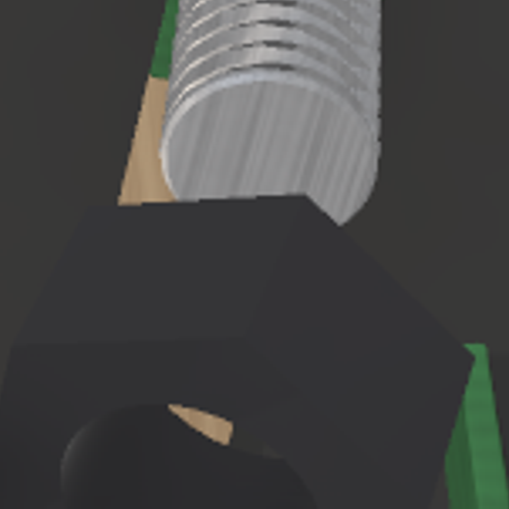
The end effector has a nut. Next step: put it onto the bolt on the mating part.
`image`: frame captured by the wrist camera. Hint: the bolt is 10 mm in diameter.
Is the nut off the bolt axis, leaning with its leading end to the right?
Yes
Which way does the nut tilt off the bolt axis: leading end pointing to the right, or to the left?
Right
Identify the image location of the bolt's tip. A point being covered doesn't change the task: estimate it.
(268, 164)
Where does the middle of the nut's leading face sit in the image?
(255, 358)
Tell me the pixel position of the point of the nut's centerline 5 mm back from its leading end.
(218, 446)
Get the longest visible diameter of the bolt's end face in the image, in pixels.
217 px
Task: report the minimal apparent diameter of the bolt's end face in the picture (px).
171 px
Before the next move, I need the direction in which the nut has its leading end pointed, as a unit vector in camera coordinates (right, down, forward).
[0.31, -0.45, 0.84]
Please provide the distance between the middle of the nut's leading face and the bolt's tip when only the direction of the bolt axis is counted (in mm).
12 mm
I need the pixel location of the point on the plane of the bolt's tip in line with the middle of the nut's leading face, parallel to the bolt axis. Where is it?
(269, 163)
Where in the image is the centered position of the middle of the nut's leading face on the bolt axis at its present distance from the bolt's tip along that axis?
(254, 359)
